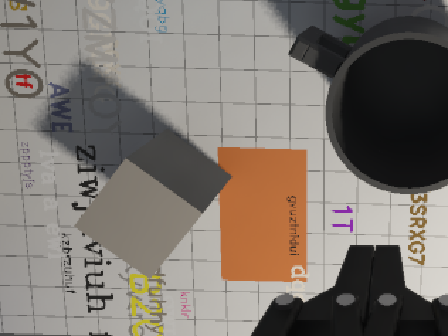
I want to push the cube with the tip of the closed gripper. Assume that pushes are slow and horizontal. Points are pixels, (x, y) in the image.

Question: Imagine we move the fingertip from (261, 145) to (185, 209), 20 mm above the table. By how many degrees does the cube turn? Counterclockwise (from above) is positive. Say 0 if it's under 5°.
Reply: -45
